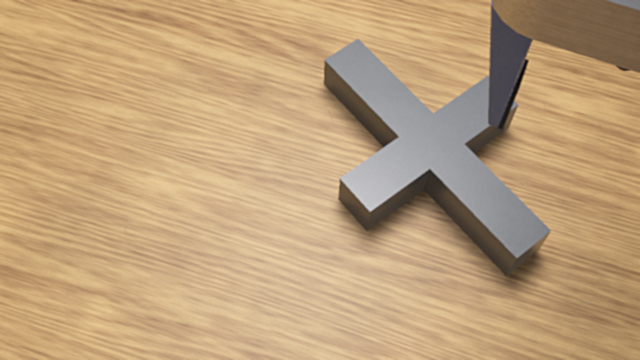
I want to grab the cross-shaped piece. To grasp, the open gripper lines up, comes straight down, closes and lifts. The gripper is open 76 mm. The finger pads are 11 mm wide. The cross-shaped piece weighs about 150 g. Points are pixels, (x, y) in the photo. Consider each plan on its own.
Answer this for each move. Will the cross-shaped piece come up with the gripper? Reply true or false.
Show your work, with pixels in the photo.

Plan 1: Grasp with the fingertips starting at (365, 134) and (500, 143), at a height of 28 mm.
Way in: clear.
Between the pads: nothing. They close 2 mm short of it.
Answer: false

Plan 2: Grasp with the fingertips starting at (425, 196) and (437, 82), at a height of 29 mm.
Way in: clear.
Between the pads: nothing. They close 3 mm short of it.
Answer: false
